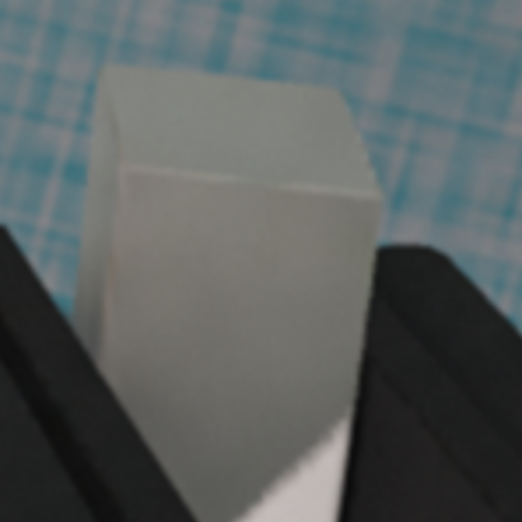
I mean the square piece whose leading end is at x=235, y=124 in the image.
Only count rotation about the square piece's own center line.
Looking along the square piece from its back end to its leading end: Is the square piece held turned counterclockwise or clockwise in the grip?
counterclockwise
